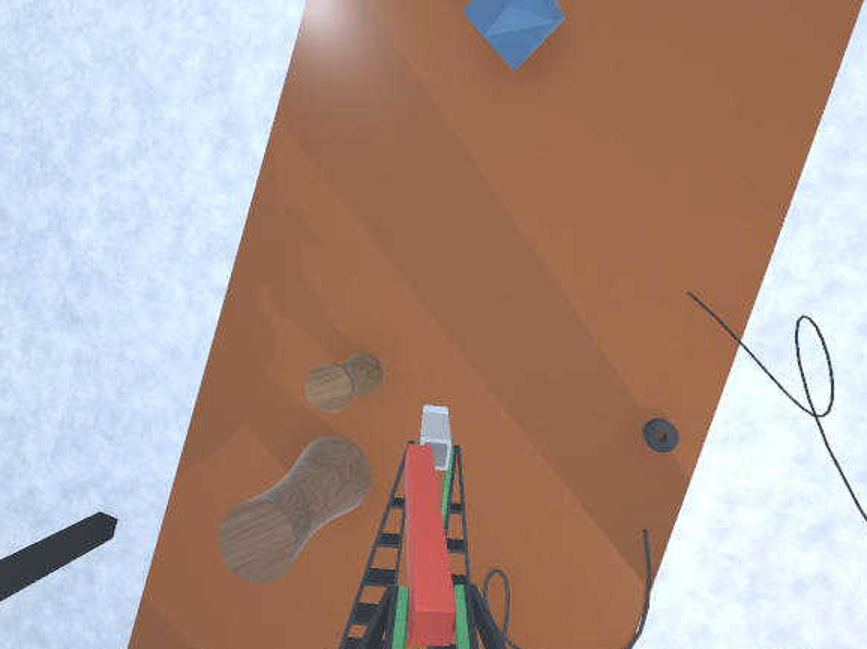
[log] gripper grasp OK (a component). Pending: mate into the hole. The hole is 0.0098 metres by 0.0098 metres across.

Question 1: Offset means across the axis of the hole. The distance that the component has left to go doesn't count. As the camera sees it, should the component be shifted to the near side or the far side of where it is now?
the far side
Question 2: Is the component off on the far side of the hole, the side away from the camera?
No
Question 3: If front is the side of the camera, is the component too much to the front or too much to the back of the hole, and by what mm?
Too much to the front, 1.8 mm.
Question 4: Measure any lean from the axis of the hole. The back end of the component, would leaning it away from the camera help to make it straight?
No
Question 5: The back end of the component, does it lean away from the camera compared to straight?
Yes
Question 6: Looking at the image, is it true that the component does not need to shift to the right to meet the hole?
No
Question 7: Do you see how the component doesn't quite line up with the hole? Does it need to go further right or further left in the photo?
It needs to go further right.
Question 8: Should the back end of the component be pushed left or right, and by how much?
Left, 4.6°
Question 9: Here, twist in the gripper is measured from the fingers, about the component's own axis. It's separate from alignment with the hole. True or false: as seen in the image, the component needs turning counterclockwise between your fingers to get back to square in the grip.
True
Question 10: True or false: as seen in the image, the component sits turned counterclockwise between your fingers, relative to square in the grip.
False
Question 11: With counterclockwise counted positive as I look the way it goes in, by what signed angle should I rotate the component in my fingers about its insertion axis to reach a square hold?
8.9°
